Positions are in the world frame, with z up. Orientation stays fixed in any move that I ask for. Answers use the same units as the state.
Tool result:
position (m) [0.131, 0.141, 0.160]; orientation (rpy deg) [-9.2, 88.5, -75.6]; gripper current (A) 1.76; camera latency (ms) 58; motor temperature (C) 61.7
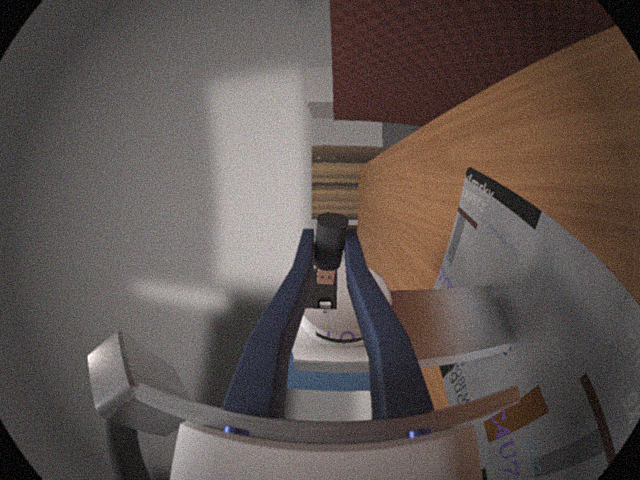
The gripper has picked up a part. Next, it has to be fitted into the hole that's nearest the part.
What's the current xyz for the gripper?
[0.131, 0.141, 0.160]
